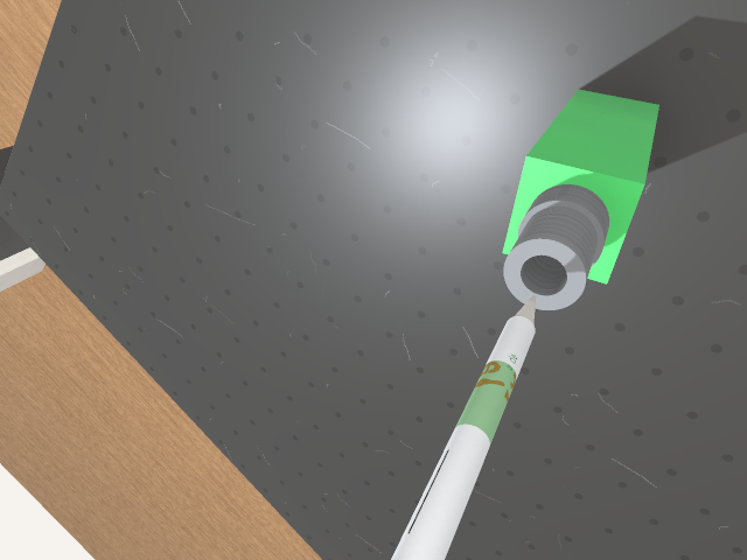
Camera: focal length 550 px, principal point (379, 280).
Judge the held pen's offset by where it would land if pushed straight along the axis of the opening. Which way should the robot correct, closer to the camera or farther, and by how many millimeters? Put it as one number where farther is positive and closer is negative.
-0.9 mm
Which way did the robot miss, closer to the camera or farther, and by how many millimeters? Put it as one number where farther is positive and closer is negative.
+0.9 mm
